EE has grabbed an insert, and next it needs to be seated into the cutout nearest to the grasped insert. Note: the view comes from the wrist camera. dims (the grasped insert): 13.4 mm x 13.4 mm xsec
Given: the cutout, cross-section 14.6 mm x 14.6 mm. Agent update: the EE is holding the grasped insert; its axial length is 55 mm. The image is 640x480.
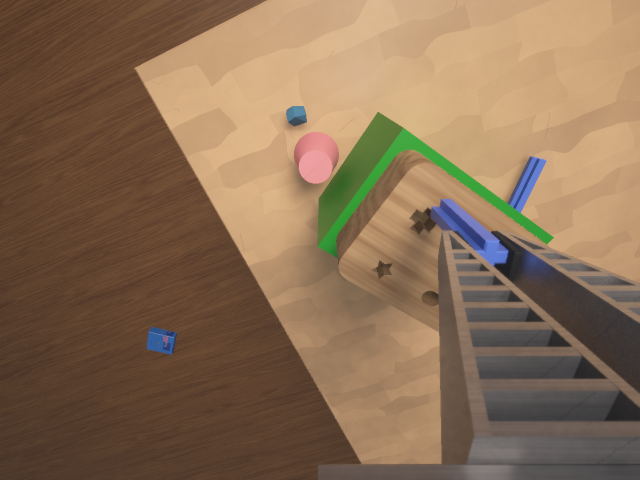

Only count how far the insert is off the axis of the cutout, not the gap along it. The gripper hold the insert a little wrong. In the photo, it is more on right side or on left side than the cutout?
Right side
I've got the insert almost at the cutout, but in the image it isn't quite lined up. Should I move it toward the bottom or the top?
bottom
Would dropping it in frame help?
Yes
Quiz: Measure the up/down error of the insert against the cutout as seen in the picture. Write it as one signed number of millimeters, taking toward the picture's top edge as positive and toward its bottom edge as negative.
+10.1 mm
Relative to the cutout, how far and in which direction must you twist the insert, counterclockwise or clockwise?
Twist it 33° clockwise.
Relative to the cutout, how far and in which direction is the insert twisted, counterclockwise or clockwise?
It's twisted 33° counterclockwise.
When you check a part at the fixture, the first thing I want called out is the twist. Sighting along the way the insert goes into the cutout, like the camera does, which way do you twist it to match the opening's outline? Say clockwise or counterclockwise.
clockwise
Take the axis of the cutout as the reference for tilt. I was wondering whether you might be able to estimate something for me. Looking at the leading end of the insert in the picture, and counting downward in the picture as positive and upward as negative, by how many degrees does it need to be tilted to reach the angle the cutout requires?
-2°
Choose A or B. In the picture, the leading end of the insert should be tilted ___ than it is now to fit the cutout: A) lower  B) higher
B
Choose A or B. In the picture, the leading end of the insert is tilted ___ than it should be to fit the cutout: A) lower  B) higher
A
